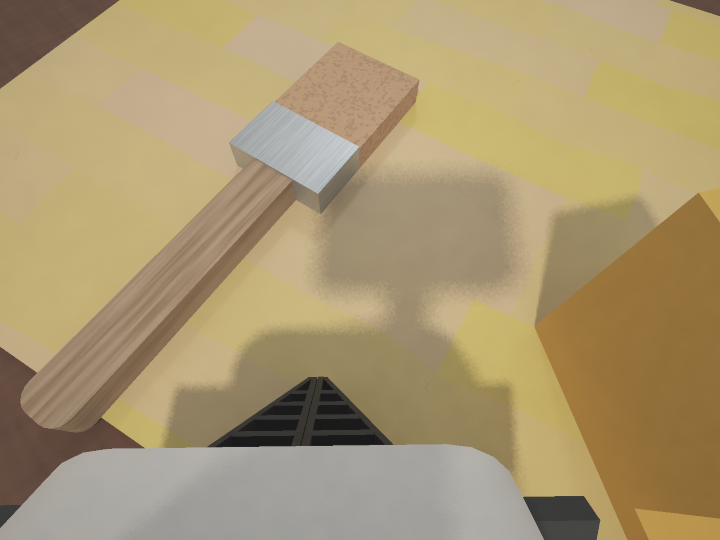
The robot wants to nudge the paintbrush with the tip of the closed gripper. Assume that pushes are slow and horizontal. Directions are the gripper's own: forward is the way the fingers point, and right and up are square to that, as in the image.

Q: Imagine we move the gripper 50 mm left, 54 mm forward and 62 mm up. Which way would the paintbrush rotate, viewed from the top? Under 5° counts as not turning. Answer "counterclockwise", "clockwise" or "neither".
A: clockwise
